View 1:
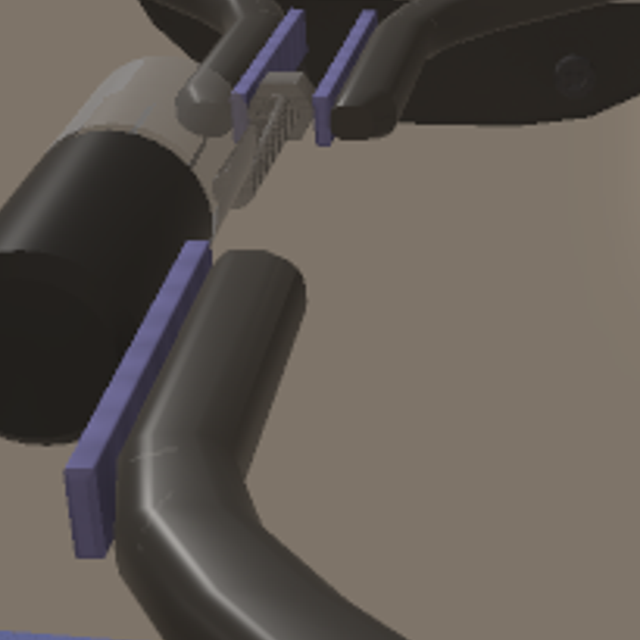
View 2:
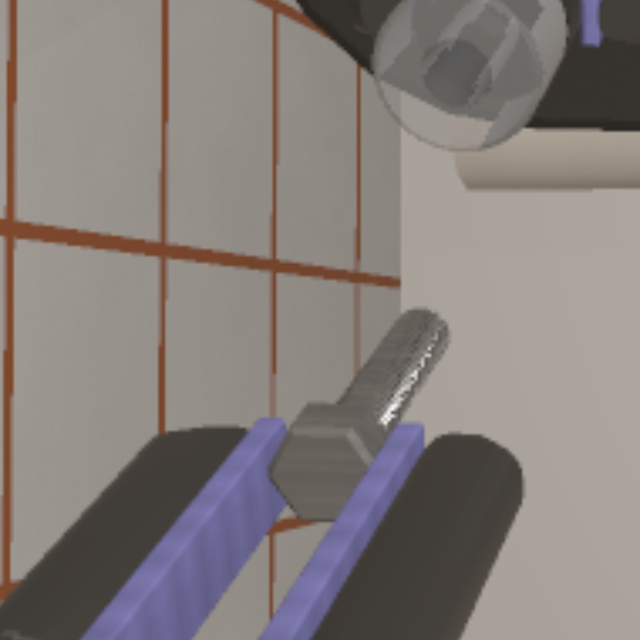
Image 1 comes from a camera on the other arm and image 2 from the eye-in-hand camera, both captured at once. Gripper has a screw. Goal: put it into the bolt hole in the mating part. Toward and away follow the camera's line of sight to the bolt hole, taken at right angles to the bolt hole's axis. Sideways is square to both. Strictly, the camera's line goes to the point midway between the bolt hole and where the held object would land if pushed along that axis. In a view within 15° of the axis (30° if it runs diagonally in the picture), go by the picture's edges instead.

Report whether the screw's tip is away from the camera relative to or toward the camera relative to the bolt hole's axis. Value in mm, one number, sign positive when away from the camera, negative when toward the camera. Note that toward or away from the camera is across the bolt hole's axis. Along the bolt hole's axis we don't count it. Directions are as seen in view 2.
8.4

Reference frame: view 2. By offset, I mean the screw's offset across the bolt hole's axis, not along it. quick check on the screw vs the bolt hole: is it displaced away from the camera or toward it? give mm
away from the camera, 8.4 mm
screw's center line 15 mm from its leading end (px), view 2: (337, 457)
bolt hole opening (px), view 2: (456, 73)

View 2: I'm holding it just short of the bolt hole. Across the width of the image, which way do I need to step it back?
To the left.

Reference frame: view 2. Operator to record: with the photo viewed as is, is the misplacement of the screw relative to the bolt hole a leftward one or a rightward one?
Rightward
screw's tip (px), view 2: (422, 333)
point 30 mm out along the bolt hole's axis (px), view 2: (327, 256)
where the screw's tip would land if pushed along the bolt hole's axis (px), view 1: (182, 288)
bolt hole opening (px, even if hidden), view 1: (172, 132)

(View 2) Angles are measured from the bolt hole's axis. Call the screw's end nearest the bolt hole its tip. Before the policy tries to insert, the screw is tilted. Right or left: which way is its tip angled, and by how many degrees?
Right, 3 degrees

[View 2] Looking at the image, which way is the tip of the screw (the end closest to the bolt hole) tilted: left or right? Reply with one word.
right
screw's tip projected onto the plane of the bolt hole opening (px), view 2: (472, 237)
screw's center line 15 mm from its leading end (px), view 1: (282, 108)
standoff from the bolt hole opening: 14.7 mm
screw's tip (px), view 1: (232, 190)

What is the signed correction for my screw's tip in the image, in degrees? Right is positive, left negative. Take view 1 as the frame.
2°

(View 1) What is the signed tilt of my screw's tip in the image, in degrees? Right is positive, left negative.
-2°
